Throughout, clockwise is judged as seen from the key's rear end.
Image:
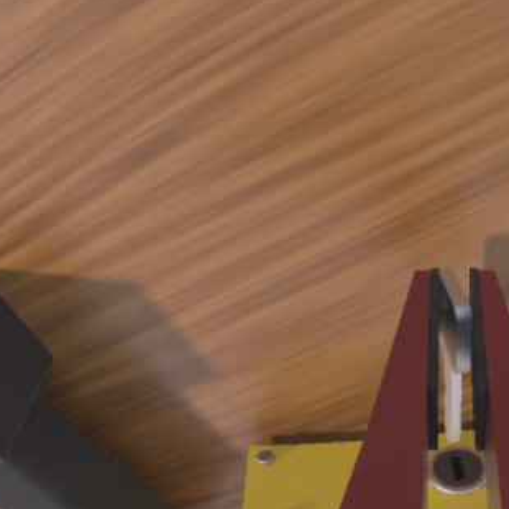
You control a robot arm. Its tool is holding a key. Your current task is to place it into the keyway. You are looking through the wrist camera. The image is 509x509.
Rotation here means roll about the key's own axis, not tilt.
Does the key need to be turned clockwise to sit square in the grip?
Yes
